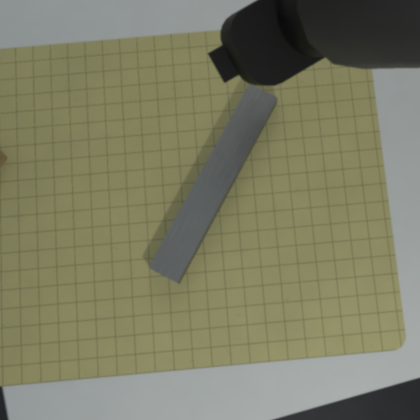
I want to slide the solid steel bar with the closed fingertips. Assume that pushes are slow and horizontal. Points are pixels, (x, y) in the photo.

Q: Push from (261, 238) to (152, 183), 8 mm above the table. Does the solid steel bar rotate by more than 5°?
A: Yes
